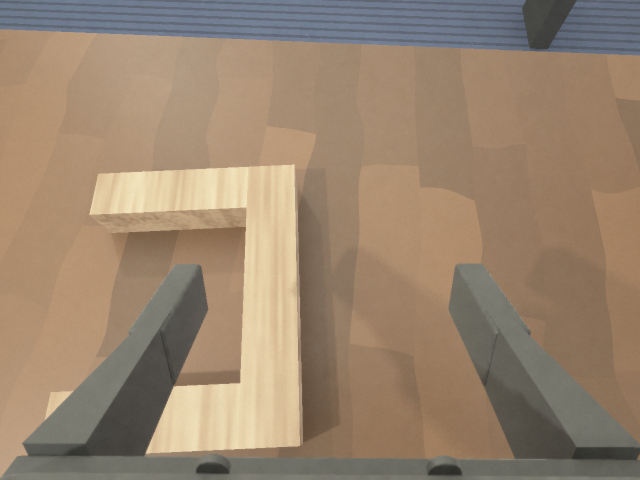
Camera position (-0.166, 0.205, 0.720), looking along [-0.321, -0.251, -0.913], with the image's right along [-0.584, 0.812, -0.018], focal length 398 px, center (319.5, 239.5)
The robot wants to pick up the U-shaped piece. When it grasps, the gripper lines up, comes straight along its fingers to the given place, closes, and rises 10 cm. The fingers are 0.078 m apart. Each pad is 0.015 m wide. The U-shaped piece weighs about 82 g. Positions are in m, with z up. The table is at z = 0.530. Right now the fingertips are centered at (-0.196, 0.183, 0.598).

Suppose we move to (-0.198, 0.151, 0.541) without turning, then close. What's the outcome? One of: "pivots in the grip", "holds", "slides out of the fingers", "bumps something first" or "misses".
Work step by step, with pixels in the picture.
Open fingertips: (191, 282) and (356, 282)
Their height above the table: 0.011 m
Way in: clear.
The fingers overlap it by 0.025 m from their tips.
Width at the pads: 0.024 m
Once gripped, the pads press on it head-on.
Weight: about 82 g
Center of mass: (215, 295)
The pads can hold that.
Answer: holds

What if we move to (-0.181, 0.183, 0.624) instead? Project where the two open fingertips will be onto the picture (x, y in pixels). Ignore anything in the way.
(133, 307) and (449, 307)

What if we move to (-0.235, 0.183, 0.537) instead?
(292, 264) and (453, 263)

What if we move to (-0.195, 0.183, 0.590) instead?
(208, 298) and (442, 298)

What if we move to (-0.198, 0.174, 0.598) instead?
(187, 268) and (427, 267)

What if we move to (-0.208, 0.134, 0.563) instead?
(164, 229) and (341, 228)

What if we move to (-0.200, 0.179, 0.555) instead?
(233, 307) and (418, 307)

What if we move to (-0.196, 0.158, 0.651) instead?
(48, 148) and (416, 145)
